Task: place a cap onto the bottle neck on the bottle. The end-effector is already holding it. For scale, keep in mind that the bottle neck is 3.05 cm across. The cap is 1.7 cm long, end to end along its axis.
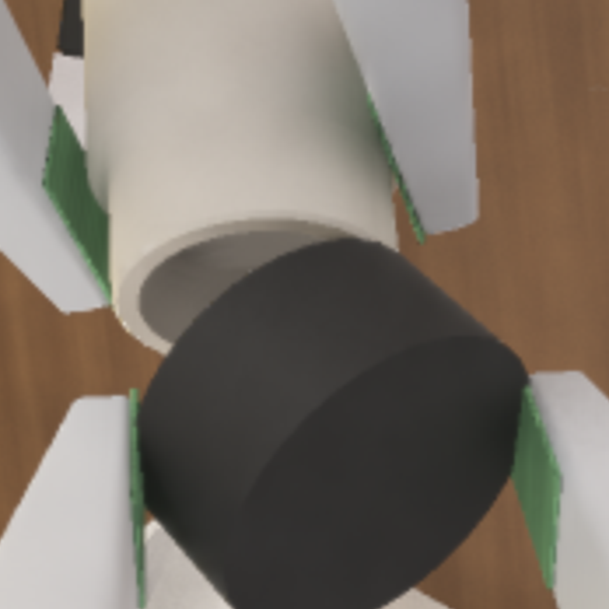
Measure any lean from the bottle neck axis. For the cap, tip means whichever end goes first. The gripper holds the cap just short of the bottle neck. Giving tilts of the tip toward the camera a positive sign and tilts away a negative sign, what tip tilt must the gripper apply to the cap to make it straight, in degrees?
+15°
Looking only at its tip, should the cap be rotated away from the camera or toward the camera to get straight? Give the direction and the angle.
Toward the camera, 15°
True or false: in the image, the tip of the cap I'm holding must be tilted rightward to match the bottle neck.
True
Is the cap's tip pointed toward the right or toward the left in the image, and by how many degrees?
Toward the left, 32°
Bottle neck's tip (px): (256, 298)
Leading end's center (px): (281, 391)
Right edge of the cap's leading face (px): (424, 314)
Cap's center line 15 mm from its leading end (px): (369, 480)
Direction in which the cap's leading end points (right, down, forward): [-0.52, -0.61, 0.60]
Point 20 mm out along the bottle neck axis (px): (268, 468)
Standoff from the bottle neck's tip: 12 mm
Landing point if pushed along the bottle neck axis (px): (273, 291)
